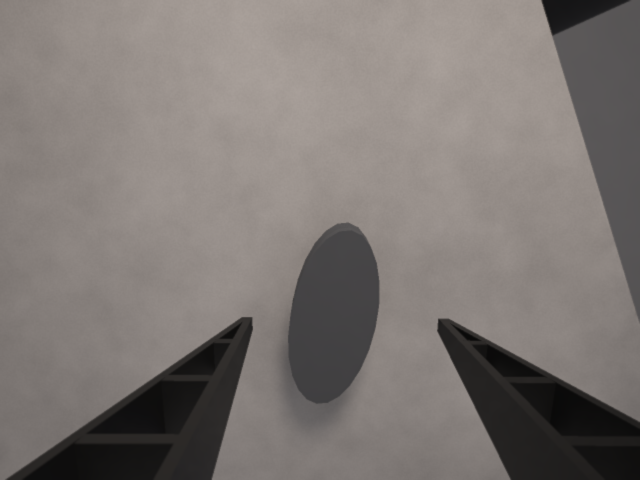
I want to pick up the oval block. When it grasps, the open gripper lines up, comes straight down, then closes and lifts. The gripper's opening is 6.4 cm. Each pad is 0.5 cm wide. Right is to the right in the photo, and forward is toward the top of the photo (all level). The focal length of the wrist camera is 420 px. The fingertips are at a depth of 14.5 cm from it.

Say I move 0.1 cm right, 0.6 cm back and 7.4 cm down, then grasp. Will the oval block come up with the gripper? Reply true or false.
true
